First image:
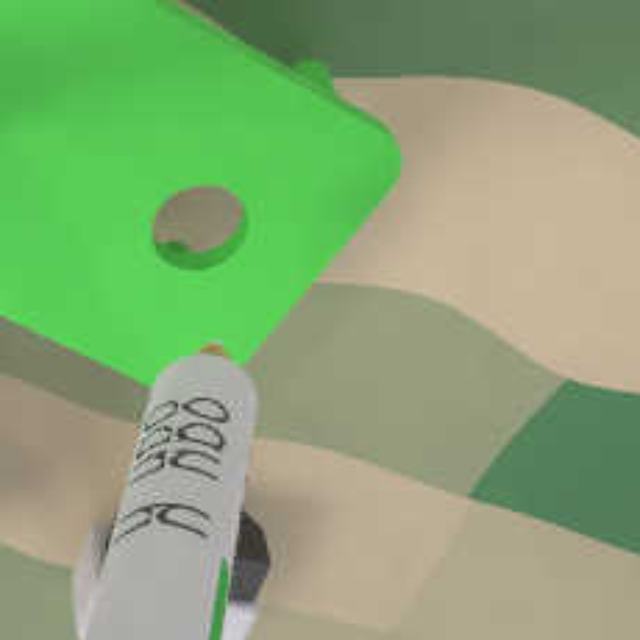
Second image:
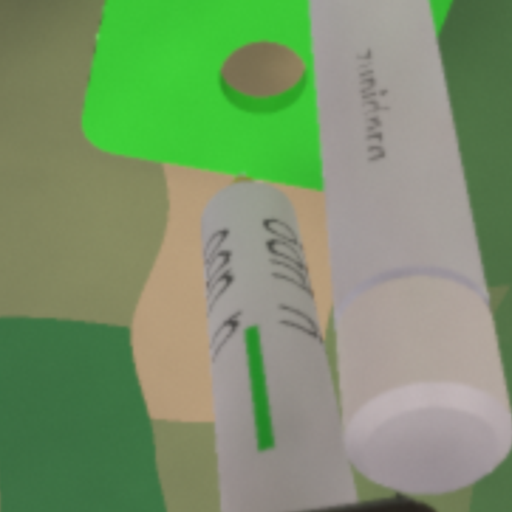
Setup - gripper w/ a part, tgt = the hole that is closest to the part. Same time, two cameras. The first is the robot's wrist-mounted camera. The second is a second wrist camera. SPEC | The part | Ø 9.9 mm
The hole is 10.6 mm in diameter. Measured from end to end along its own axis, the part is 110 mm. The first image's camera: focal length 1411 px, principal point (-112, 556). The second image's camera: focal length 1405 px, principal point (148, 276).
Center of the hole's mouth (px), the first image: (199, 228)
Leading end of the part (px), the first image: (215, 343)
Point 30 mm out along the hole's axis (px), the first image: (237, 387)
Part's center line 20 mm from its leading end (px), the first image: (194, 441)
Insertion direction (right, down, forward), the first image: [0.04, -0.67, 0.74]
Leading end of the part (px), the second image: (241, 177)
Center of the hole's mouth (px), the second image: (263, 78)
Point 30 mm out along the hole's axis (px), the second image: (268, 241)
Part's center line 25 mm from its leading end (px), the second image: (257, 282)
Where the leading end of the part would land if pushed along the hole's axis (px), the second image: (240, 82)
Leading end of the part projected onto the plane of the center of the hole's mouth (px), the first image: (194, 250)
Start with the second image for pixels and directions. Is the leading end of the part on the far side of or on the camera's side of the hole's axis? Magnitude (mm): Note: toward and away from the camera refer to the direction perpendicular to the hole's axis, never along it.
0.4 mm to the far side
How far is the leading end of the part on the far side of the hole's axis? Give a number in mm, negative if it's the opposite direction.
0.4
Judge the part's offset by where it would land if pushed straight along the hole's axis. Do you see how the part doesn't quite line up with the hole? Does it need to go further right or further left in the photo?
It needs to go further right.
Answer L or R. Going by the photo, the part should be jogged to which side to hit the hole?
R
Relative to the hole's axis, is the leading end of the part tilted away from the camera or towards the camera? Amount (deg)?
15 degrees away
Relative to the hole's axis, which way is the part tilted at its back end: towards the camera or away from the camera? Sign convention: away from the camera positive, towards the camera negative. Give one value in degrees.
-15
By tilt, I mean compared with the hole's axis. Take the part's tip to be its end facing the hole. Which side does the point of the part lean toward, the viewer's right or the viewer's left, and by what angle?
The viewer's left, 3°
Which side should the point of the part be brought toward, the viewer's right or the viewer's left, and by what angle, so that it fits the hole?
The viewer's right, 3°
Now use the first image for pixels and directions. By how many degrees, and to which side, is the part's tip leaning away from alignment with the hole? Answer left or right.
11 degrees, right
